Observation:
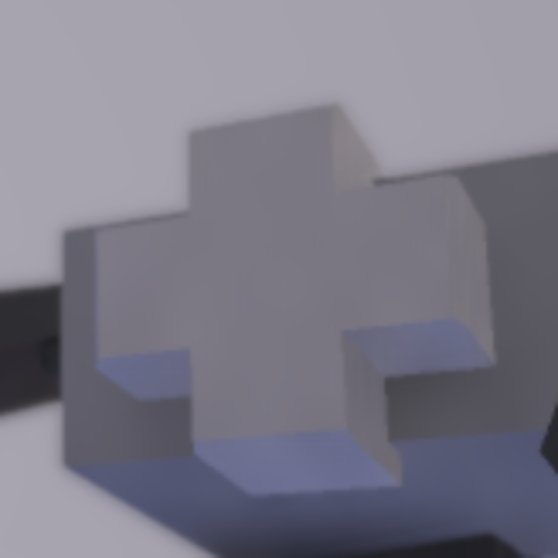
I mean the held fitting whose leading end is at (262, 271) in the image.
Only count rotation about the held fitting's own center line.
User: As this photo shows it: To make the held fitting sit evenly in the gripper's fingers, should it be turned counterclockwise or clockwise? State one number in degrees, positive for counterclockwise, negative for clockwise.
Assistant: 8

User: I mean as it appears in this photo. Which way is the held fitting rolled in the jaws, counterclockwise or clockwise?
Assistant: clockwise

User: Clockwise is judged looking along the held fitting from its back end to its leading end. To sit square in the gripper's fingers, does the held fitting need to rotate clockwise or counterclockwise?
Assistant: clockwise
